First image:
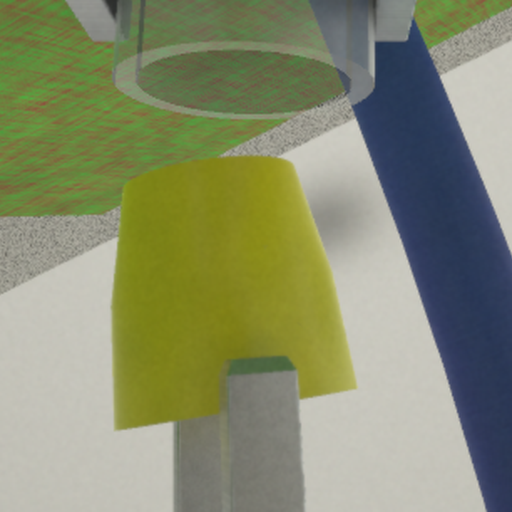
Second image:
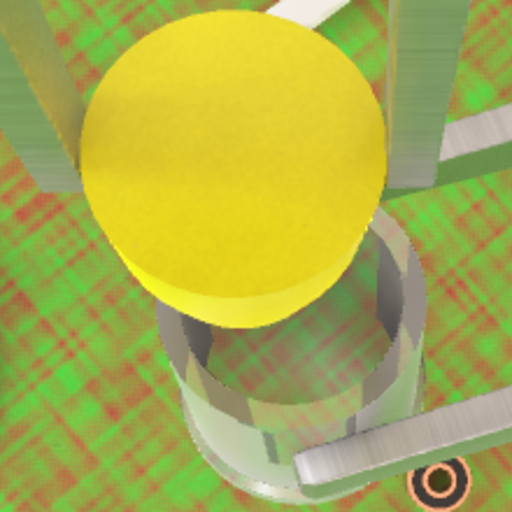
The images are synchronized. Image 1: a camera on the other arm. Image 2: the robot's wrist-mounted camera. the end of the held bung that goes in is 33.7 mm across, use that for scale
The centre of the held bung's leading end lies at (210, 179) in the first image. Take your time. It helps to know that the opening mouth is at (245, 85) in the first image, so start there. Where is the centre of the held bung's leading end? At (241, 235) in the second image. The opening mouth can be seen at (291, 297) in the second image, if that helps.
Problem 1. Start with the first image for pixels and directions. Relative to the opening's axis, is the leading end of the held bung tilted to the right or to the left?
left
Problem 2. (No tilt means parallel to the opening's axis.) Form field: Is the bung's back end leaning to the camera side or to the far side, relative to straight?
The back end leans 2° to the camera side.
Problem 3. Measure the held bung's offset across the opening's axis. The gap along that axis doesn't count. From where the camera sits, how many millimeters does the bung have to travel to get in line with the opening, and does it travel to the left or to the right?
5 mm, to the right
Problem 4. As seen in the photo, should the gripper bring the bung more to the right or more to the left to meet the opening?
It should bring it more to the right.
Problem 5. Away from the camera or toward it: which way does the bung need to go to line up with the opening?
toward
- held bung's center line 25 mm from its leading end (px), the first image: (230, 341)
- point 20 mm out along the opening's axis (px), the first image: (241, 212)
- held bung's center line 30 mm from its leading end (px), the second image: (236, 162)
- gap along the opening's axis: 14 mm
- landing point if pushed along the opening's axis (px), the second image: (249, 275)
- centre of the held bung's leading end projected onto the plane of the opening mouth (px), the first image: (213, 94)
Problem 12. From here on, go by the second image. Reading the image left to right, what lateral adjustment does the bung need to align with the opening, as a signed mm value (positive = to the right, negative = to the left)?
+6 mm
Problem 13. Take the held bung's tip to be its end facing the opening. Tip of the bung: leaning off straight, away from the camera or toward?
Away
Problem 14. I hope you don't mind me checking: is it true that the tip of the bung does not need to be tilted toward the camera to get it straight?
No
